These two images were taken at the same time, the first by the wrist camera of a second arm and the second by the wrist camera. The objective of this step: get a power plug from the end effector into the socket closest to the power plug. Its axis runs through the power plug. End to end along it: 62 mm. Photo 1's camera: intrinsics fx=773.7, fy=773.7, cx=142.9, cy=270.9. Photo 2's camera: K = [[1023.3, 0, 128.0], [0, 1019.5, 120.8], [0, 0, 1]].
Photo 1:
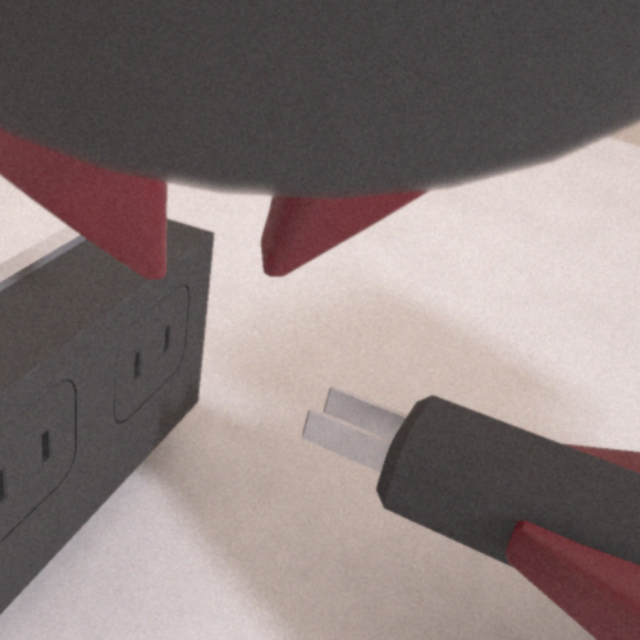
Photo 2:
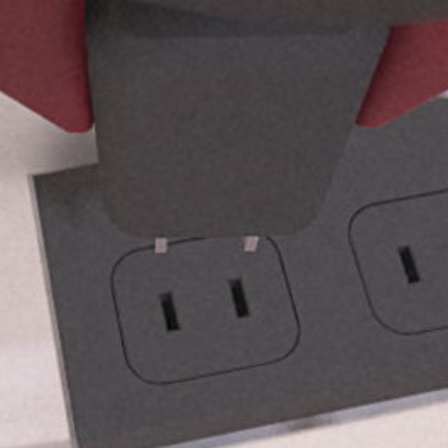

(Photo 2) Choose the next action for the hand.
Twist the power plug 10° counterclockwise, as seen from its back end. Move the power plug 2 mm right and 1 mm away from the camera. Then slide it straight in.
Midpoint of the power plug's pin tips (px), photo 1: [316, 410]
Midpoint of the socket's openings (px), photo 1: [153, 352]
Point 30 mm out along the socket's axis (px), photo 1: [278, 401]
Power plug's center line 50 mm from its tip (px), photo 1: [588, 523]
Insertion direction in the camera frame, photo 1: [-0.85, -0.29, 0.45]
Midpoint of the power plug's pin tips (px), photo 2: [204, 232]
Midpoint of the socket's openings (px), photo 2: [204, 303]
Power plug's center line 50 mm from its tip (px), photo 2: [228, 50]
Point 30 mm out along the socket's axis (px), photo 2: [212, 247]
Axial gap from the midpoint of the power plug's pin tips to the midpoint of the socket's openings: 38 mm
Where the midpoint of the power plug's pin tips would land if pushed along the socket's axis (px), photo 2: [194, 305]
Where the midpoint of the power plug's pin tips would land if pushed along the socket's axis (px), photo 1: [157, 348]

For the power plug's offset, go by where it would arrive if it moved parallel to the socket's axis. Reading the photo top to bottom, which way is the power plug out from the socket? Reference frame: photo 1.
Toward the top

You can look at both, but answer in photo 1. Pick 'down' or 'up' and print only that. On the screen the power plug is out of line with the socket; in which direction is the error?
up
